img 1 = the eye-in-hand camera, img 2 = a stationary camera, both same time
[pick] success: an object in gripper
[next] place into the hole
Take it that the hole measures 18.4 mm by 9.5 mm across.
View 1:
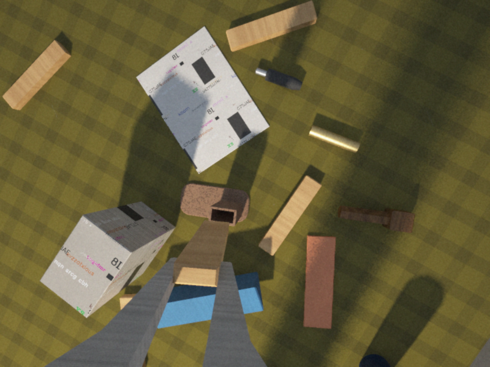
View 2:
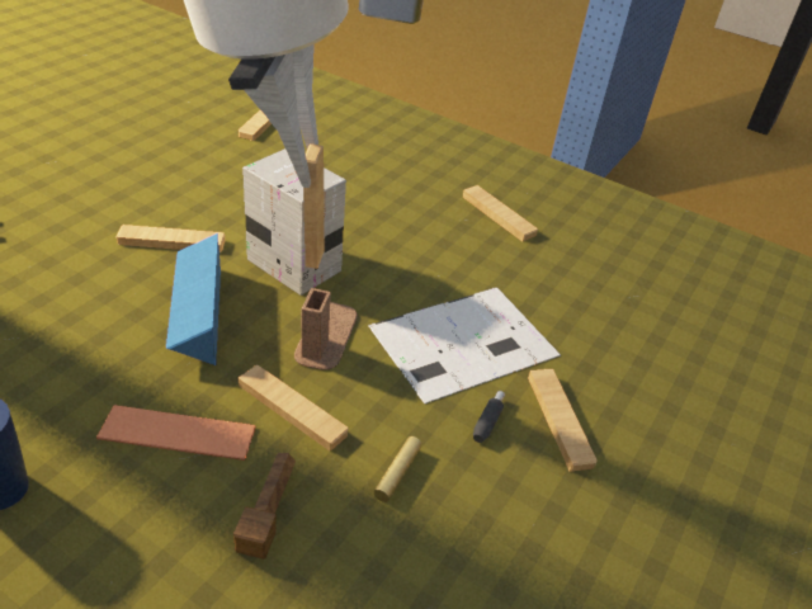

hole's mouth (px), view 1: x=222, y=216
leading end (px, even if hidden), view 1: x=216, y=226
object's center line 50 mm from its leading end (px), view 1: x=206, y=249
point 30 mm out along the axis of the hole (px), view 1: x=214, y=223
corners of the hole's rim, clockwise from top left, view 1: x=212, y=208, x=234, y=212, x=232, y=223, x=210, y=220
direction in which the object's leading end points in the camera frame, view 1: [-0.01, -0.07, 1.00]
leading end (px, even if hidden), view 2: x=314, y=259
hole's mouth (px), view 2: x=316, y=300
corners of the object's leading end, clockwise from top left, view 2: x=313, y=251, x=322, y=252, x=316, y=268, x=307, y=267
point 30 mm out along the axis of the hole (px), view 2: x=317, y=264
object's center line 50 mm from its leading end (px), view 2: x=313, y=197
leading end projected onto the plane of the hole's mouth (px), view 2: x=313, y=302
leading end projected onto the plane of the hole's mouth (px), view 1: x=225, y=217
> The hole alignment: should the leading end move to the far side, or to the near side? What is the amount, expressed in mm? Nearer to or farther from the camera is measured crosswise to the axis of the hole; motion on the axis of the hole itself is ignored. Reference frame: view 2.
far side, 2.4 mm
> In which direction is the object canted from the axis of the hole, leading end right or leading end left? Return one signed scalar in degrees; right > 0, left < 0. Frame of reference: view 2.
2
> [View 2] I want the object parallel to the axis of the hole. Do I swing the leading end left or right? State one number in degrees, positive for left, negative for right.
2
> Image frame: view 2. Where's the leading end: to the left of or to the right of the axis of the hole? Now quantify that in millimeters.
left, 1.6 mm
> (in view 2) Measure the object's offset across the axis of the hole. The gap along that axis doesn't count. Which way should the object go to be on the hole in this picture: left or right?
right
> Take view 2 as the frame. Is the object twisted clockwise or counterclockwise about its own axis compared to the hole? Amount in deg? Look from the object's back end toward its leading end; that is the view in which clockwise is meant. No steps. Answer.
counterclockwise, 2°
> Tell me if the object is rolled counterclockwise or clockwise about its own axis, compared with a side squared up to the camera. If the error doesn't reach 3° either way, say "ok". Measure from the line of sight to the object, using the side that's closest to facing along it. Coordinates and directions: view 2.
clockwise
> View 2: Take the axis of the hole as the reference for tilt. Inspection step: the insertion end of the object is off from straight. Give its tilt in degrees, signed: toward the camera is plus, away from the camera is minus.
-6°
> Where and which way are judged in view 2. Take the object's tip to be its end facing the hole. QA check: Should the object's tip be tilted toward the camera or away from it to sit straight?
The tip should be tilted 6° toward the camera.
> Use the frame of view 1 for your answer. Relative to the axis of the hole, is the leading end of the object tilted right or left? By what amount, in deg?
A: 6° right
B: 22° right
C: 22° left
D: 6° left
D
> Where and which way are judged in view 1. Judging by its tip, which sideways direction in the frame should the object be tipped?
Right
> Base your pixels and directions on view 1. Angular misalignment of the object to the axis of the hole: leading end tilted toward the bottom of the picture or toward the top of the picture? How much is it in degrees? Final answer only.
up, 1°
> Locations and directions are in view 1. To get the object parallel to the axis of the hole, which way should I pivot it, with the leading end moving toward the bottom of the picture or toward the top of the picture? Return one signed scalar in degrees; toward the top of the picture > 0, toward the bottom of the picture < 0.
-1
